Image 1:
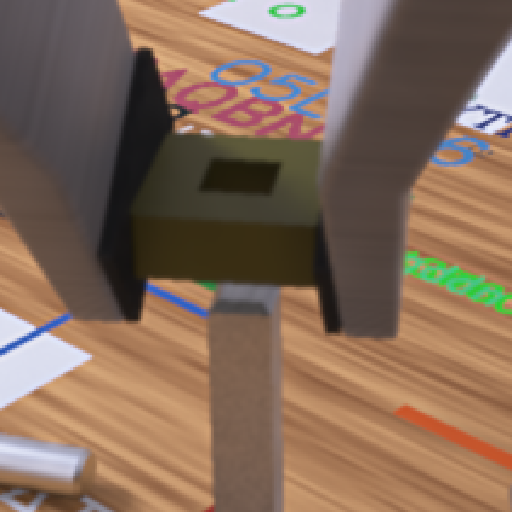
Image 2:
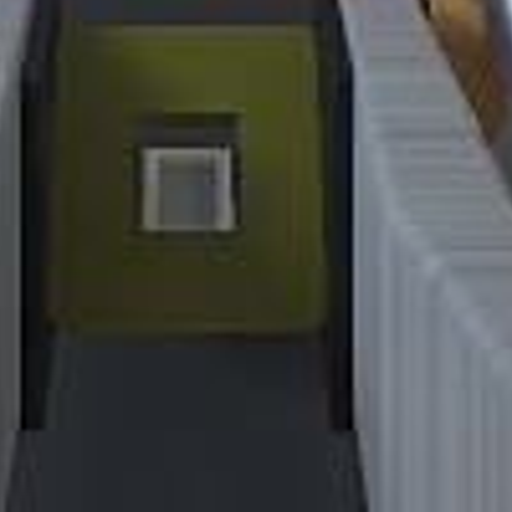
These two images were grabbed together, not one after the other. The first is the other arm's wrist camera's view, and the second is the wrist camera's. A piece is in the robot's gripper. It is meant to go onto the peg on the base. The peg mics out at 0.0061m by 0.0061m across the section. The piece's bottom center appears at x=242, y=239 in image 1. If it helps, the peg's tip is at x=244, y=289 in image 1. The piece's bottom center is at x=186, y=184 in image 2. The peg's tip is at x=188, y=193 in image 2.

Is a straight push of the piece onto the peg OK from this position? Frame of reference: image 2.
Yes. It's lined up and straight, so push it straight on.
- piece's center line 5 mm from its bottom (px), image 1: x=241, y=192
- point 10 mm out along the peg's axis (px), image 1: x=242, y=197
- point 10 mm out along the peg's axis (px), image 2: x=188, y=172
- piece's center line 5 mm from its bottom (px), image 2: x=186, y=173
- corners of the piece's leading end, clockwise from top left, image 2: x=64, y=47, x=309, y=47, x=320, y=333, x=53, y=333
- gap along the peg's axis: 5.6 mm
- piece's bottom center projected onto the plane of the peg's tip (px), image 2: x=186, y=195
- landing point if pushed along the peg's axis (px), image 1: x=243, y=289
